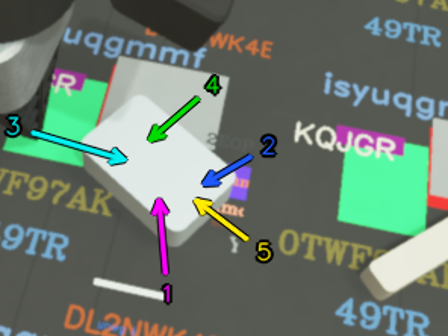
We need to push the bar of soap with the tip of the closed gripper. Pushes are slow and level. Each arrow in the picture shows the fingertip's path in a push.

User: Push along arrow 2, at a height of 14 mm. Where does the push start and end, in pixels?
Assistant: From (250, 157) to (204, 183)

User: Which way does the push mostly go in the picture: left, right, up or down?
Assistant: left

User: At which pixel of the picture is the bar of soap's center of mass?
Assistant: (156, 169)

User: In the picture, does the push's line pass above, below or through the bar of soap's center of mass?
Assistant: Below it

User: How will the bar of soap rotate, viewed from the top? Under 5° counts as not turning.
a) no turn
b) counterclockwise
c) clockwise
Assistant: c
